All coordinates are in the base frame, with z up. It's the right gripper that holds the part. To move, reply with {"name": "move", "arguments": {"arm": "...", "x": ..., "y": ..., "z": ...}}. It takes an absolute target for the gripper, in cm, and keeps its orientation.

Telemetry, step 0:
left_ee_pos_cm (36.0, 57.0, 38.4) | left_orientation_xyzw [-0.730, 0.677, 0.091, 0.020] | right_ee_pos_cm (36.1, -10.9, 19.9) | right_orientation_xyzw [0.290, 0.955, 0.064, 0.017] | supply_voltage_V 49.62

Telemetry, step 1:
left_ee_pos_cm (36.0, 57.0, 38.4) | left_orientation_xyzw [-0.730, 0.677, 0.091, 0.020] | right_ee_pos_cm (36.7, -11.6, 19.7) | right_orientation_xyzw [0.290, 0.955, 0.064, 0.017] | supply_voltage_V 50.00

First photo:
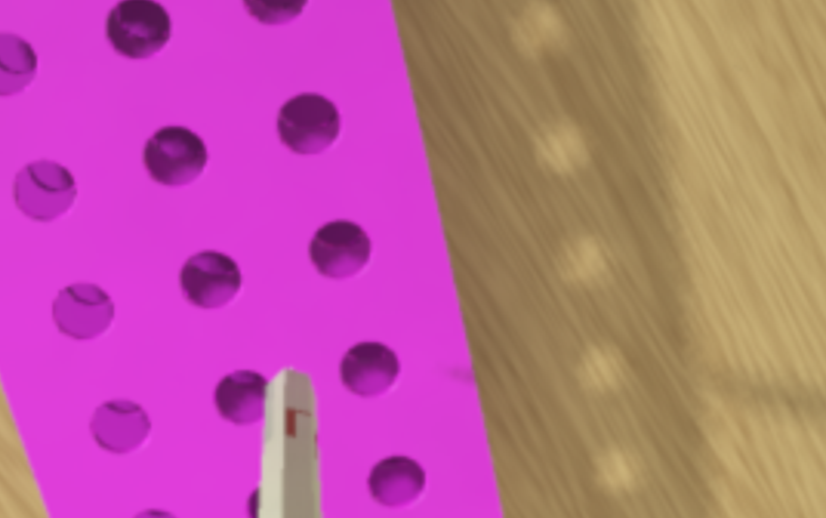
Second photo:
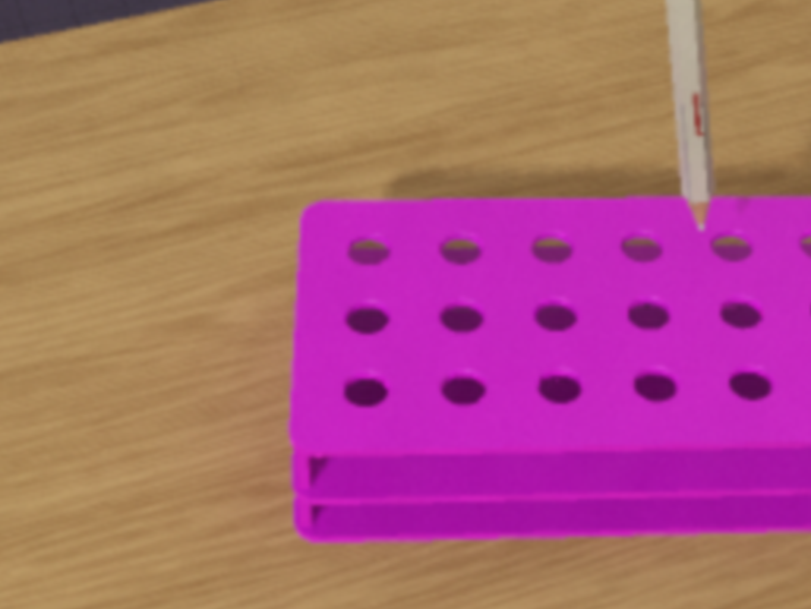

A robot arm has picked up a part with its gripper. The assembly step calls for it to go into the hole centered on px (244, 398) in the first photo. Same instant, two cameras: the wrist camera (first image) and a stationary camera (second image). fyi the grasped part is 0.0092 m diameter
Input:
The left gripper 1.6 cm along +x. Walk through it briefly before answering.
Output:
Now at (36.0, 57.0, 38.4)
Move by (1.6, 0.0, 0.0)
x: 36.0 + 1.6 = 37.6
y: 57.0 + 0.0 = 57.0
z: 38.4 + 0.0 = 38.4
Answer: {"name": "move", "arguments": {"arm": "left", "x": 37.6, "y": 57.0, "z": 38.4}}
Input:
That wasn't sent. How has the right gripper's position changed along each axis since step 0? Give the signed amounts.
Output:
(0.6, -0.7, -0.2)
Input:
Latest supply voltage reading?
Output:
50.00 V
